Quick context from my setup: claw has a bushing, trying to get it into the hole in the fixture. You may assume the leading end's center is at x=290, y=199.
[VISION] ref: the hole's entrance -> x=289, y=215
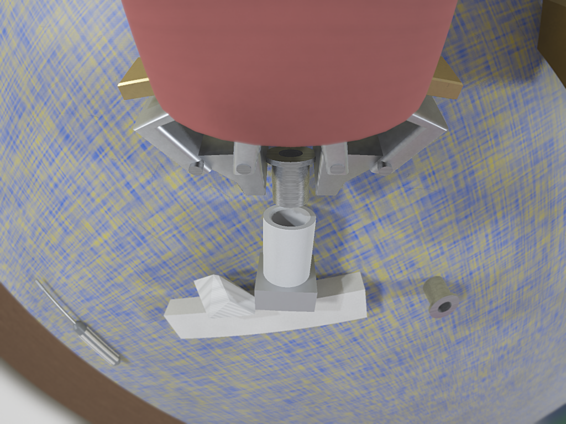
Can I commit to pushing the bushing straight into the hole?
Not yet. Tilt the bushing's tail end 3° right, pivoting on its leading end. Then guide it straight in.
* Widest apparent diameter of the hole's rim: 36 px
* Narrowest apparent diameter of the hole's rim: 18 px
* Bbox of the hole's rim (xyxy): [271, 207, 307, 225]
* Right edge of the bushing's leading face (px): x=308, y=199
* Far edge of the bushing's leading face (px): x=291, y=191
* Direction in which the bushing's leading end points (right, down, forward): [0.01, 0.86, 0.51]
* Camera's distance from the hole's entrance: 11.6 cm

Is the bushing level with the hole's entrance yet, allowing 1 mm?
No
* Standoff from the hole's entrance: 7.5 mm
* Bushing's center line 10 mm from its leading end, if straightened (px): x=291, y=175
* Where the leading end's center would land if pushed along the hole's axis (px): x=289, y=215
